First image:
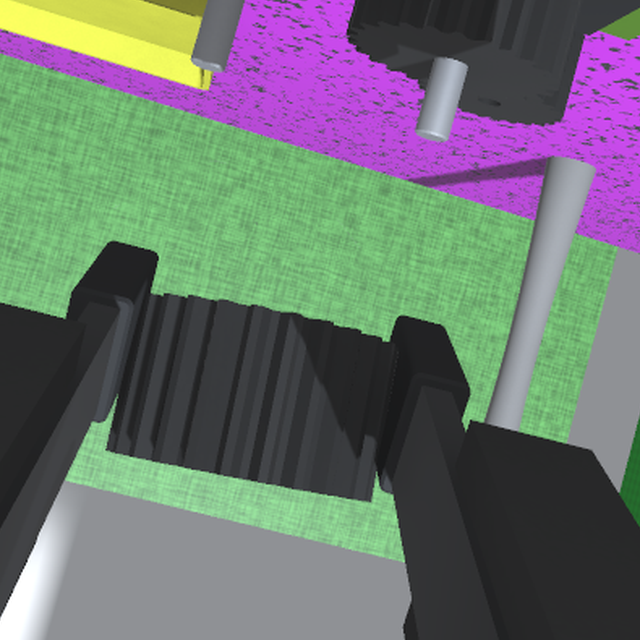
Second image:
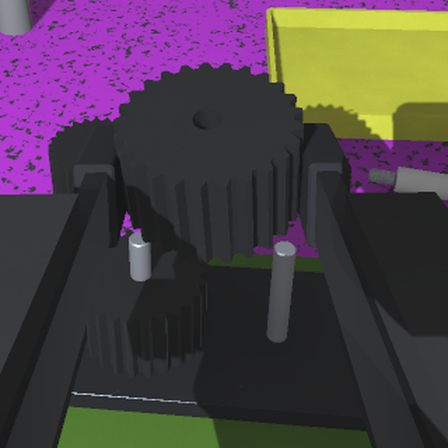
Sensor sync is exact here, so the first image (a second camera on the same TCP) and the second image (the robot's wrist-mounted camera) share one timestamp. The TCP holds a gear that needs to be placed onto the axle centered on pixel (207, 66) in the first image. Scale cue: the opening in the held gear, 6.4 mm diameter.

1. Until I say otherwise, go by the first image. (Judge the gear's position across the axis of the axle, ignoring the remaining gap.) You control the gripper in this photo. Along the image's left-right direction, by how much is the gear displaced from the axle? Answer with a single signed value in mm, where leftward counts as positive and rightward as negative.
-20.4 mm

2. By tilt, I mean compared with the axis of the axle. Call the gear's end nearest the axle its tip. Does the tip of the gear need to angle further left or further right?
Further right

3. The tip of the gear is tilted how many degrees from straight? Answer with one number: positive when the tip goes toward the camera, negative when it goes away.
-7°

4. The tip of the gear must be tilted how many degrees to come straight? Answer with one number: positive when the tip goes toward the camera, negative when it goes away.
+7°

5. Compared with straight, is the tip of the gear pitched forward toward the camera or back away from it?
The tip is pitched back away from the camera.

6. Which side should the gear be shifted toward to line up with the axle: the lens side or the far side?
the far side

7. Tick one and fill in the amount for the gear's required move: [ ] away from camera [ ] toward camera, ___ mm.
Away from camera, 25.7 mm

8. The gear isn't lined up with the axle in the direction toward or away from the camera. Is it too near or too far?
Too near
